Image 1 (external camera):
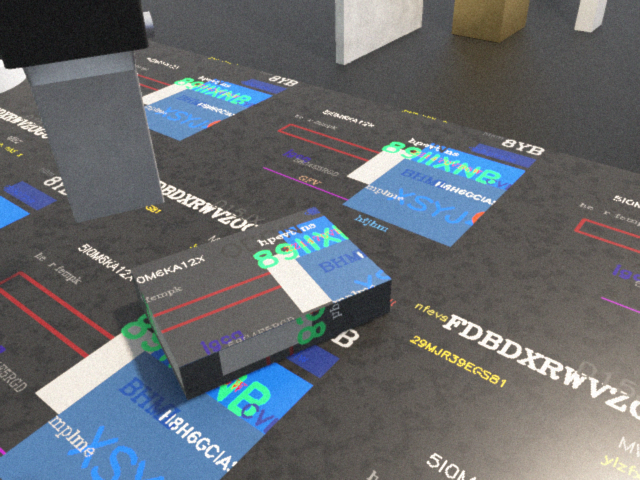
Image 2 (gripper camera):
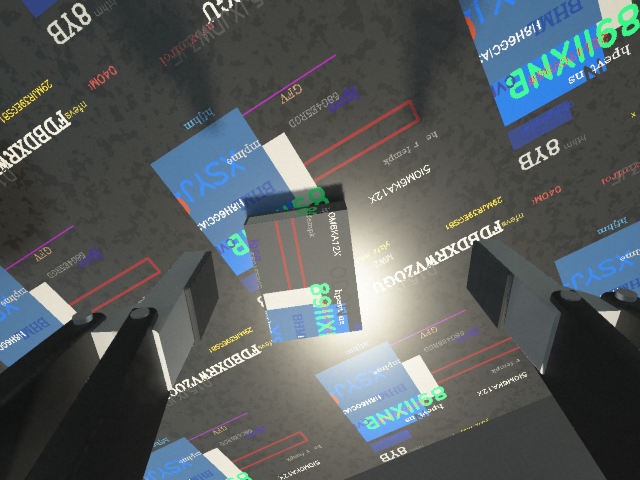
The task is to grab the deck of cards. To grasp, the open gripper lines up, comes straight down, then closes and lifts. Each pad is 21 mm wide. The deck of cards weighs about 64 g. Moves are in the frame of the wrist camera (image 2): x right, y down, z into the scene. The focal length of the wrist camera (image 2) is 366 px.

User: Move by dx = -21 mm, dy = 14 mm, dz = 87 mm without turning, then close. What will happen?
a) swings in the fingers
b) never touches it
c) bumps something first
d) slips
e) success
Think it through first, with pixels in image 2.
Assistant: Open fingertips: [221, 283] and [379, 276]
Their height above the table: 8 mm
Way in: clear.
The fingers overlap it by 9 mm from their tips.
Width at the pads: 60 mm
Once gripped, the pads press on it about 5° from head-on.
Weight: about 64 g
Center of mass: [307, 274], 4 mm horizontally from the middle of where it's gripped
The pads can hold that.
Answer: e
